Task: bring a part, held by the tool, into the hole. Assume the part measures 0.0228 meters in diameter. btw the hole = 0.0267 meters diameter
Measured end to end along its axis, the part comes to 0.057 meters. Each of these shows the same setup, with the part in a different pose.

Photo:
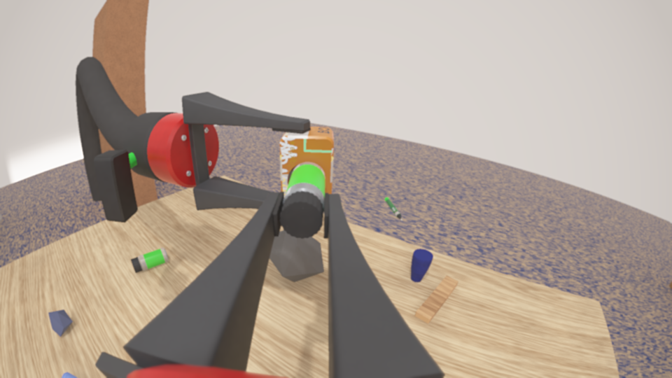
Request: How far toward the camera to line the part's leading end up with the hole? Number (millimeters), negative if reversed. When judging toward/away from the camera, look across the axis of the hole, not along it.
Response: -4.5
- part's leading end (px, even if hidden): (308, 176)
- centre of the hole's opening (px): (306, 181)

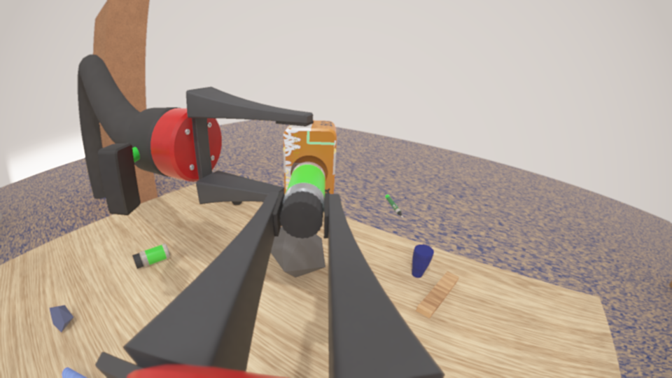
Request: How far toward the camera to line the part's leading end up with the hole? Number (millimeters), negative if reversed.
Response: 0.0
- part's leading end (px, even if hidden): (308, 176)
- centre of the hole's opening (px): (309, 173)

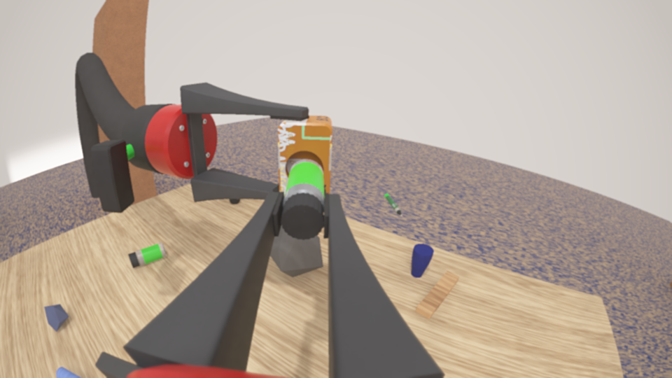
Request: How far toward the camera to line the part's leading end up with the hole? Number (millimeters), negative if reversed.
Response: 1.8
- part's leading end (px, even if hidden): (306, 173)
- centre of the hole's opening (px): (304, 169)
